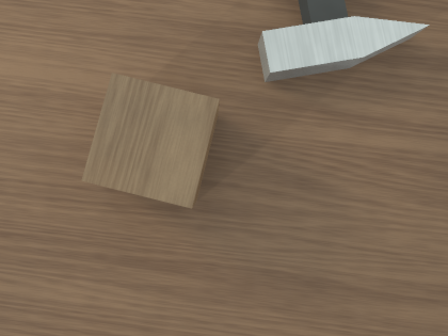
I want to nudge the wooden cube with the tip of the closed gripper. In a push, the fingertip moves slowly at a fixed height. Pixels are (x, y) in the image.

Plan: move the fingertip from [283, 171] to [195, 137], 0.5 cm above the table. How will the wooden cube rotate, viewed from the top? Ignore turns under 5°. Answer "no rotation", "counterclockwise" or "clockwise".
counterclockwise
